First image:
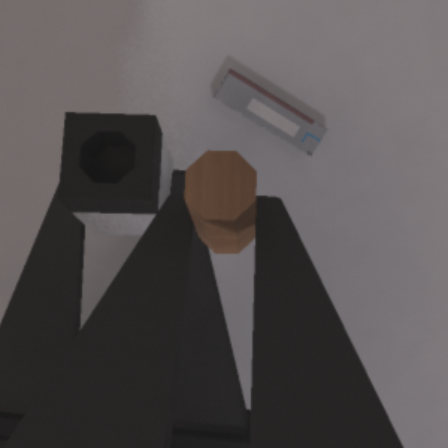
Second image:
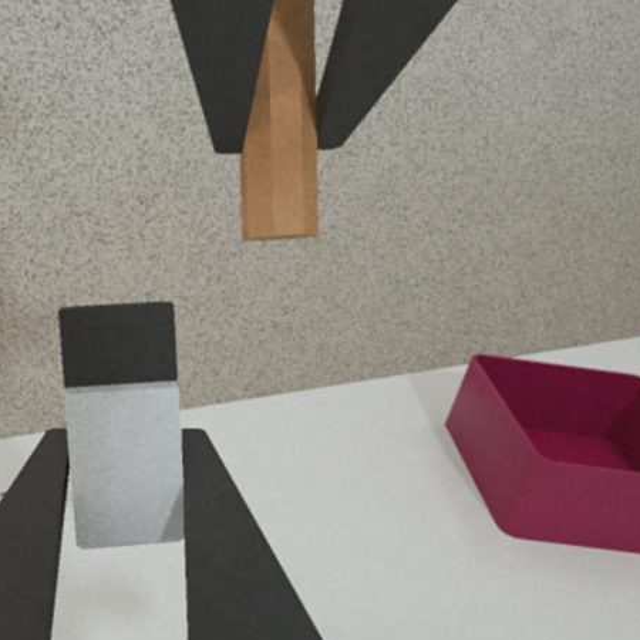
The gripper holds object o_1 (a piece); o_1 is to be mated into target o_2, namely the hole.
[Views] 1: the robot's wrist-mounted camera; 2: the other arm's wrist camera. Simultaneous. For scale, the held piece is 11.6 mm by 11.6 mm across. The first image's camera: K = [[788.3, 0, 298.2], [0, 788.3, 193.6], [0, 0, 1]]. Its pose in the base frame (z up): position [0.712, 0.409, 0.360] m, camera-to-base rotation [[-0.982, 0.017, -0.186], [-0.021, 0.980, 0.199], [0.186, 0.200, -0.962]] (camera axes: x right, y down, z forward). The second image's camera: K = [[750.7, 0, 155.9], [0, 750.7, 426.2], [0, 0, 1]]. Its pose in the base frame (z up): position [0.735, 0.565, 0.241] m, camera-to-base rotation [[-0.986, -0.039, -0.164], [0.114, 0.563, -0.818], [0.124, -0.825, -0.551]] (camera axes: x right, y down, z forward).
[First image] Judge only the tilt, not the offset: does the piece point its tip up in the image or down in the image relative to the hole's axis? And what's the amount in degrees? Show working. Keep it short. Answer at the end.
Tip at [227, 225]
30 mm back along its center line: [222, 192]
If it were straight, that would be at [222, 192]
The difference has a component of 0.0 px down in the image
At about 5.72 px/mm, that's 0.0 / 5.72 = 0.0 mm
Its back end leans asin(0.0 / 30) = 0° that way
Answer: 0 deg
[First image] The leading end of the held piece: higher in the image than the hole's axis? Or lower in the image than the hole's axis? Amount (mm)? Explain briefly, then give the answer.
Tip at [227, 225], hole at [107, 156]
Gap along the axis ≈ 9.5 mm
Pushed straight in, it lands at [228, 234]
Its miss has a component of 76.5 px down in the image
Scale that way ≈ 4.42 px/mm
Offset = 76.5 / 4.42 = 17.3 mm
Answer: 17.3 mm lower
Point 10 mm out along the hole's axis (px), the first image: [98, 143]
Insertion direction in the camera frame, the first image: [-0.06, 0.23, 0.97]
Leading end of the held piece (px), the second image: [279, 237]
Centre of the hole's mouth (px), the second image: [114, 304]
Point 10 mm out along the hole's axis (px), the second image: [110, 249]
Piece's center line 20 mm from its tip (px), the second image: [276, 109]
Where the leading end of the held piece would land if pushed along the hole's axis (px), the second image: [281, 295]
